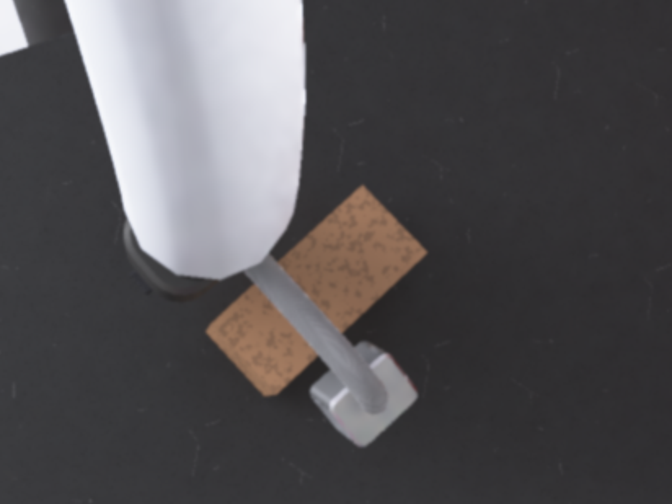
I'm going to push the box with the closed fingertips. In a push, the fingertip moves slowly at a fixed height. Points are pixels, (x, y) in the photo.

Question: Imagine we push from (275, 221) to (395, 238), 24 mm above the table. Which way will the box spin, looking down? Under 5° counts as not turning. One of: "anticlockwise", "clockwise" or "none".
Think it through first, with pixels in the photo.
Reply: In the photo, it goes mostly right.
The center of mass is at (311, 293).
The push's line passes above the center of mass.
Pushing right, above the center of mass, turns it clockwise.
Answer: clockwise
